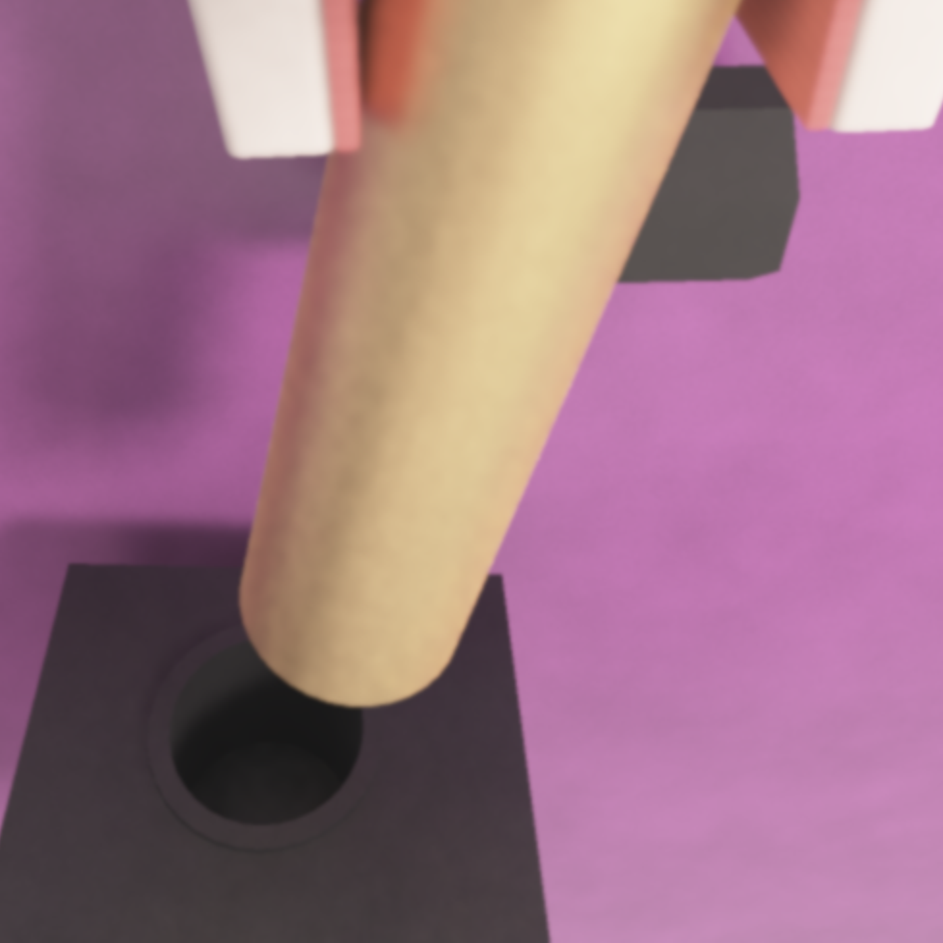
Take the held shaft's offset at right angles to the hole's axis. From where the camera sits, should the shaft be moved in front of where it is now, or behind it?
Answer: behind
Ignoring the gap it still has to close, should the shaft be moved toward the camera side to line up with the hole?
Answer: No
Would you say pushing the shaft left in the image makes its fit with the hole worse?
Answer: No
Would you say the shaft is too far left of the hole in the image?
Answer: No
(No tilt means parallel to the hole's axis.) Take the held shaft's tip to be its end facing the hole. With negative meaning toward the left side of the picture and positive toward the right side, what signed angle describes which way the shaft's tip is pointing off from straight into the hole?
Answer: -7°
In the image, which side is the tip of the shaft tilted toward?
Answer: Left
